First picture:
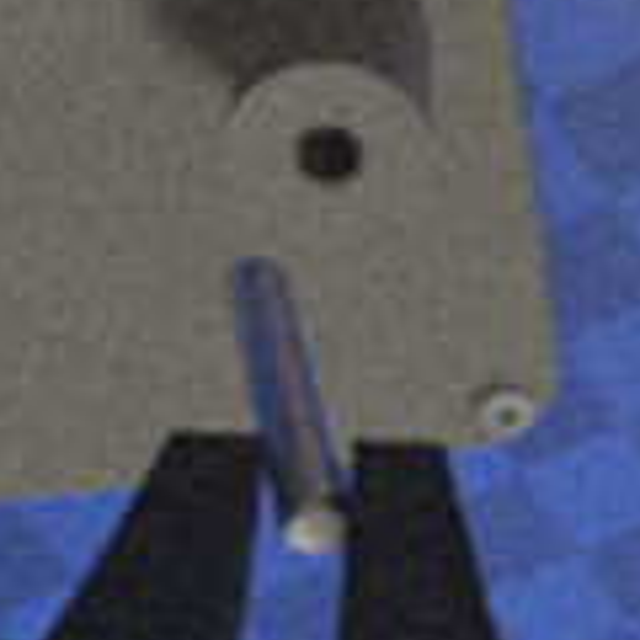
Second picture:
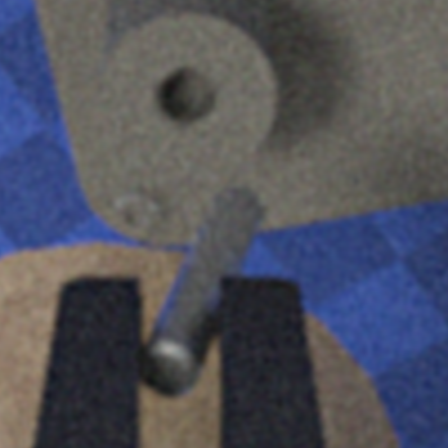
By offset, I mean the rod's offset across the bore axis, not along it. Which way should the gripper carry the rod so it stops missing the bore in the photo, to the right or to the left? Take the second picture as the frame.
It should carry it to the left.
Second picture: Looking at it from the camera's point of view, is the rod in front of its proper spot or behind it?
behind
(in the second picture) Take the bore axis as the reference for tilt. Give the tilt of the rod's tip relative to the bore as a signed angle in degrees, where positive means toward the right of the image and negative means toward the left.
+12°
